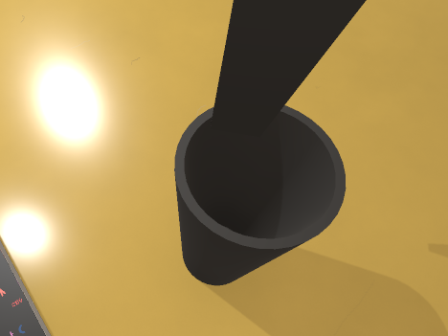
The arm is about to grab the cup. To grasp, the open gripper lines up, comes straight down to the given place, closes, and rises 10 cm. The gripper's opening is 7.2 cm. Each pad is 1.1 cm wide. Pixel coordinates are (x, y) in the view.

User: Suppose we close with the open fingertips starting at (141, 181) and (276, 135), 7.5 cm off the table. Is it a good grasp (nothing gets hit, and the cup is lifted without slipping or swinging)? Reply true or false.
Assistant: false
